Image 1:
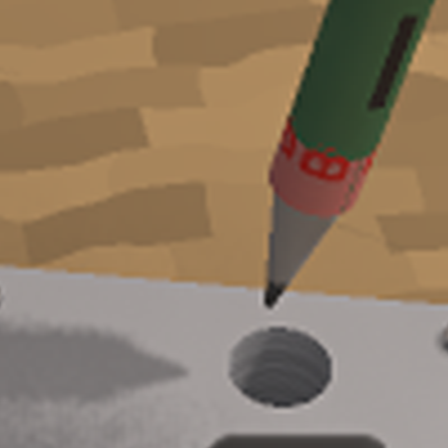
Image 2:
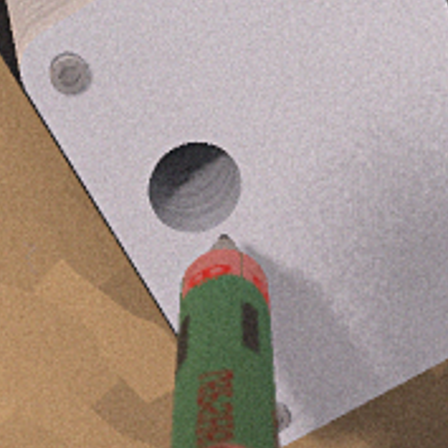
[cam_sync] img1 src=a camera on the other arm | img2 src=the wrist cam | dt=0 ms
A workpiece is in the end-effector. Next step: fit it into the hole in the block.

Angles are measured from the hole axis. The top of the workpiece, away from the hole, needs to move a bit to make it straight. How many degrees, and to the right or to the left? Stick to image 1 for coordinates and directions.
10.6° to the left
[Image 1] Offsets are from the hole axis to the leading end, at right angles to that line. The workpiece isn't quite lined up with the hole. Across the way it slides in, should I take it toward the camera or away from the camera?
away
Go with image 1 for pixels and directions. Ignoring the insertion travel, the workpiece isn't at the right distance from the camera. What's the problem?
It's too close to the camera.
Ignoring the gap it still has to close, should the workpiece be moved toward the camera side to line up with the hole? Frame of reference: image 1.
No
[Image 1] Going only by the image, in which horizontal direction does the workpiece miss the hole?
Leftward
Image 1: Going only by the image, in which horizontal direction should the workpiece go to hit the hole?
Rightward
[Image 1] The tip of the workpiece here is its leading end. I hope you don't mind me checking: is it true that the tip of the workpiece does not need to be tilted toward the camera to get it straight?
Yes
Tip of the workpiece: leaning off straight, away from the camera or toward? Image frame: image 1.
Toward
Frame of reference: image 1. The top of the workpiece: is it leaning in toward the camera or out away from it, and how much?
Out away from the camera, 5.6 degrees
